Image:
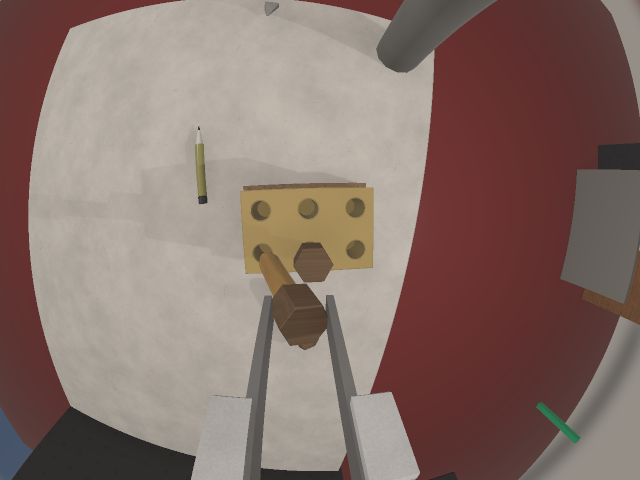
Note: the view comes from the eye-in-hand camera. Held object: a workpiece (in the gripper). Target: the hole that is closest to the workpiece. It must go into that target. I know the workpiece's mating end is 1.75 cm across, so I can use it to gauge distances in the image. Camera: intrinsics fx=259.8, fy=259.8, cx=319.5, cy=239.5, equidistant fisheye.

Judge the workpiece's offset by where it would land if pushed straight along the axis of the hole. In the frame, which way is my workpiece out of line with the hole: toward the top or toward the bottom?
top
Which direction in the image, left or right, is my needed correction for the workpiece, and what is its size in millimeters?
Left, 6.5 mm
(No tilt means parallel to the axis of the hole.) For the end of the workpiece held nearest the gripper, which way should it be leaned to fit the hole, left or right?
left
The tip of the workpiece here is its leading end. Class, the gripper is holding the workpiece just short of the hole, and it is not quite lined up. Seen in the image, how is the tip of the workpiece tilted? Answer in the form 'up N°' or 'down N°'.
up 11°
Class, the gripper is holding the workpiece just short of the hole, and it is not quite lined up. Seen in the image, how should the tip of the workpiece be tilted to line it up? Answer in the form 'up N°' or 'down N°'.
down 11°
